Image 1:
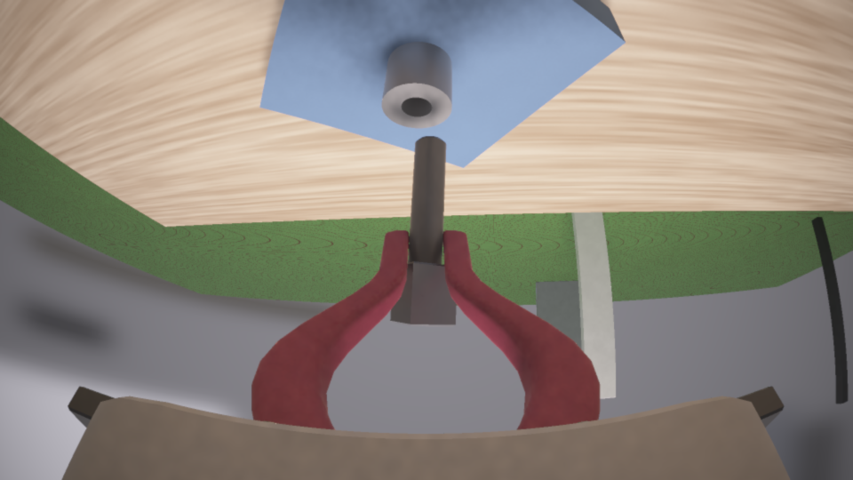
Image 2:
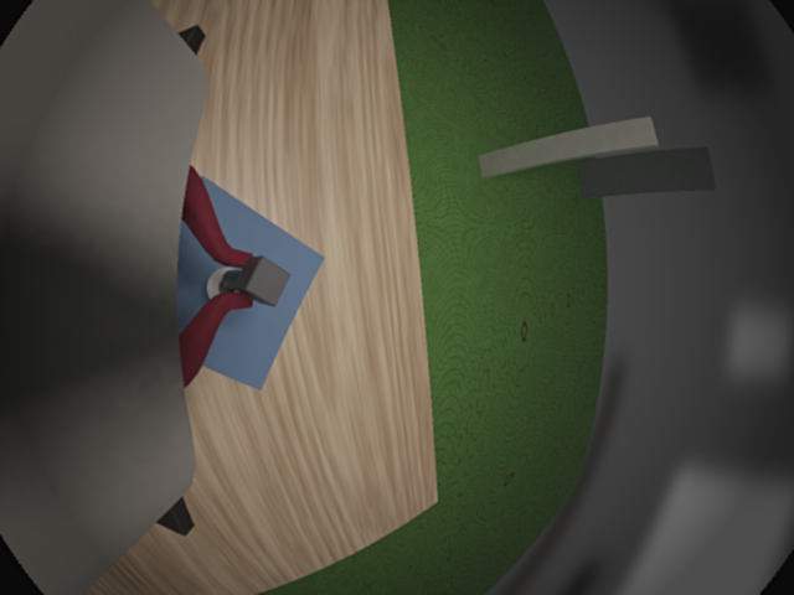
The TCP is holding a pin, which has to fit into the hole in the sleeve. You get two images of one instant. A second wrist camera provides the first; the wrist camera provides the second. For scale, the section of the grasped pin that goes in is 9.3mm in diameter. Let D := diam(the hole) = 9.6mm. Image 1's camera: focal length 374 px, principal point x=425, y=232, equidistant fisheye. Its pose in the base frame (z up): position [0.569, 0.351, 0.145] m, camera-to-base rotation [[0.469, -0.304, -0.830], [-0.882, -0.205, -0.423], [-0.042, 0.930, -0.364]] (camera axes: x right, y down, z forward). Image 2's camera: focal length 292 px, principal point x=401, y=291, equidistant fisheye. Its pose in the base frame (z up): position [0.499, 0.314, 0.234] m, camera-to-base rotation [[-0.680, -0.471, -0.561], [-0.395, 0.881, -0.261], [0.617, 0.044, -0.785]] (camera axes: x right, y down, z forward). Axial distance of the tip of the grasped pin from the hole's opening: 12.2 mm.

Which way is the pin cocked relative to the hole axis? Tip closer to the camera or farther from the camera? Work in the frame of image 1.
closer
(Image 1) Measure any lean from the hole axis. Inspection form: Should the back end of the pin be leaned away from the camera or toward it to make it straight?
The back end should be leaned 10° toward the camera.
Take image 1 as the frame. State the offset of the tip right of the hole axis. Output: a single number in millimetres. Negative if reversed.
4.9
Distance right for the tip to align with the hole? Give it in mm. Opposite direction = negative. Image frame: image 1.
-4.9
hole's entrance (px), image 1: x=416, y=107
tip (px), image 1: x=430, y=141
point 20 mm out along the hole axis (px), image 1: x=412, y=160
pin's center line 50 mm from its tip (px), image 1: x=422, y=313
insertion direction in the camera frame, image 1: [0.04, -0.93, 0.36]
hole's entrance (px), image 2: x=226, y=288
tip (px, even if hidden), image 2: x=230, y=279
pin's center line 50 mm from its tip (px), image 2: x=265, y=281
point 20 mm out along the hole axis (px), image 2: x=229, y=289
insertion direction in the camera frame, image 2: [-0.62, -0.04, 0.79]
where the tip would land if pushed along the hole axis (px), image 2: x=228, y=279
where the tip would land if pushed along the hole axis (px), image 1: x=432, y=109
